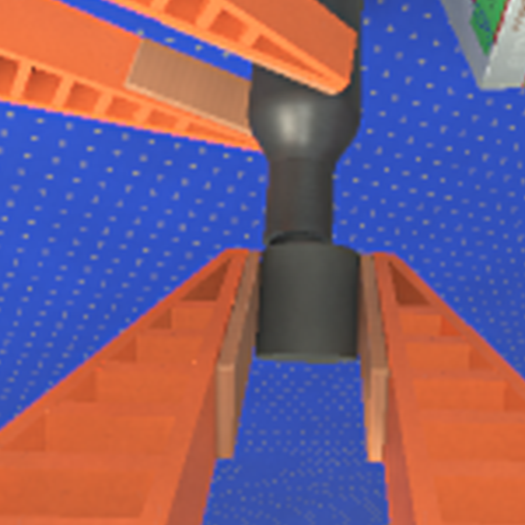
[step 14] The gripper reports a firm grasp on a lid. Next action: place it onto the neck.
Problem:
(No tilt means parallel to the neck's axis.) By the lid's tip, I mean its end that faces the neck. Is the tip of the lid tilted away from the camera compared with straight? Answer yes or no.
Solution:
no
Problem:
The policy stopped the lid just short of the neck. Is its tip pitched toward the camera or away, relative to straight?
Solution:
Its tip is pitched toward the camera.
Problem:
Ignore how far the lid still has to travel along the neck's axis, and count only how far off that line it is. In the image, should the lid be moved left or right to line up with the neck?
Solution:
Left
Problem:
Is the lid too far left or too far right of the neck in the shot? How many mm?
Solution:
Right, 2.6 mm
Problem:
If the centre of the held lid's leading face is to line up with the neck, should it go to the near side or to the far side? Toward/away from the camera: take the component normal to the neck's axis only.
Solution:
far side
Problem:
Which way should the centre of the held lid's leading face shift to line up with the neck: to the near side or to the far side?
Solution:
far side
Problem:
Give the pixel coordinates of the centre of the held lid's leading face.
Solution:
[311, 252]
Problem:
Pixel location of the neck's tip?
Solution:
[297, 244]
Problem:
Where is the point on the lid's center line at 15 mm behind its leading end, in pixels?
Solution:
[307, 342]
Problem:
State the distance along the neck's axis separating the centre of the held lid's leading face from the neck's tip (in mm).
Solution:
5.9 mm
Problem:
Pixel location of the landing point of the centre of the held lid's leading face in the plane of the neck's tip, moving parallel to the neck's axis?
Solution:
[312, 220]
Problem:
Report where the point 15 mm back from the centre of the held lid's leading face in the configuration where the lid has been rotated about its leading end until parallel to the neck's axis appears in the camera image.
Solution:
[307, 340]
